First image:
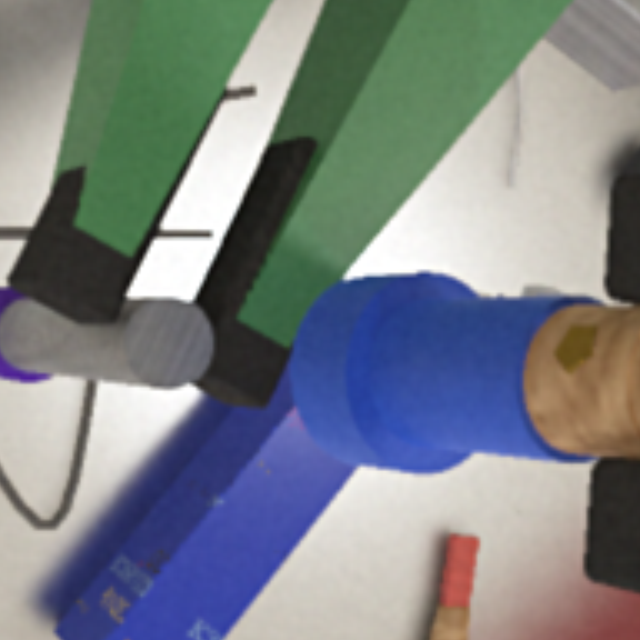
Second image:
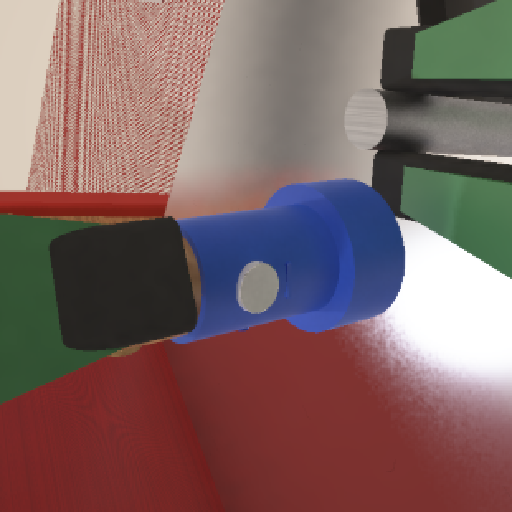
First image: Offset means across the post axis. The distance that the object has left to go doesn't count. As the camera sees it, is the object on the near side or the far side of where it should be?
the far side
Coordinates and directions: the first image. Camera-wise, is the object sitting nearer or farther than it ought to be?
farther
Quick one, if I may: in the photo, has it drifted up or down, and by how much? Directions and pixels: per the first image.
Down, 1 mm
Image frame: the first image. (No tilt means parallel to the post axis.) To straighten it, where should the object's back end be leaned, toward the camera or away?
It should be leaned toward the camera.
